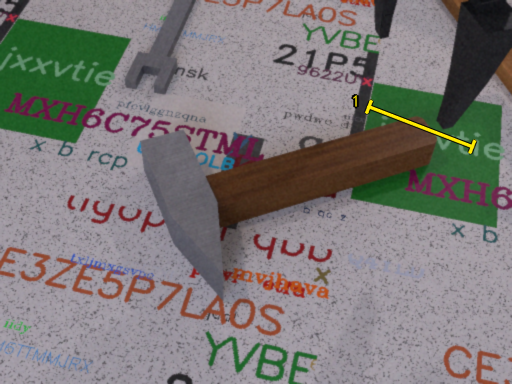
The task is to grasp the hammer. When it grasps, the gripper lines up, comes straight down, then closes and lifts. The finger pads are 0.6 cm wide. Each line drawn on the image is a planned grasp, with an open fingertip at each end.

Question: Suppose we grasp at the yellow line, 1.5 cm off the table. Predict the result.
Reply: It slips out as the fingers close.

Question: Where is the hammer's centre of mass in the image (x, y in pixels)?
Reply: (197, 198)
